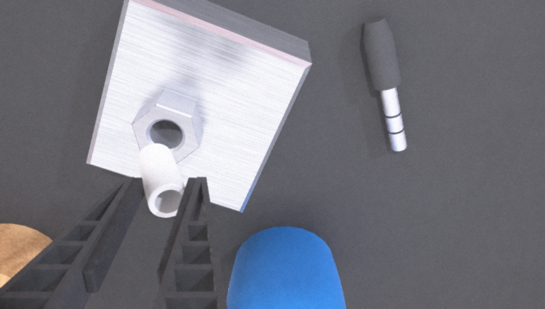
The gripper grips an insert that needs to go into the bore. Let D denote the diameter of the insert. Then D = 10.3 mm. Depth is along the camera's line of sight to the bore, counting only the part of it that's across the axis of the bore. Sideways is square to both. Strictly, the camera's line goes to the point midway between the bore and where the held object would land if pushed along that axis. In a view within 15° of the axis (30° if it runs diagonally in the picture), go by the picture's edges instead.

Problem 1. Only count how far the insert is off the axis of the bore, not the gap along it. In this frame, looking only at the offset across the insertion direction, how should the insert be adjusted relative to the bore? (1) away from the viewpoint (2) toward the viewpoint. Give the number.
1
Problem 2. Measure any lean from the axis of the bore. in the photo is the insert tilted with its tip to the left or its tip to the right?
left
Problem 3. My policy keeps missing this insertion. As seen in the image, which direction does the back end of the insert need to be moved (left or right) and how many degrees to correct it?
Left, 18.9 degrees
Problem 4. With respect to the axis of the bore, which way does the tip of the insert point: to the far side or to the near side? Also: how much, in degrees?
9.7 degrees to the far side
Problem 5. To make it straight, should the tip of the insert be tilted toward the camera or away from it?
The tip should be tilted 9.7° toward the camera.
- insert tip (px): x=155, y=159
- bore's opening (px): x=165, y=136
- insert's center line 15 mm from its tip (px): x=163, y=186
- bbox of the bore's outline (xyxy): [149, 121, 182, 150]
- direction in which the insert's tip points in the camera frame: [-0.36, -0.48, 0.80]
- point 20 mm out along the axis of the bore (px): x=152, y=169
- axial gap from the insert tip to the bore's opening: 18.0 mm
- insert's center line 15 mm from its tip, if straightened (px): x=142, y=188
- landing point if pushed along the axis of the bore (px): x=166, y=130
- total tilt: 21.2 degrees
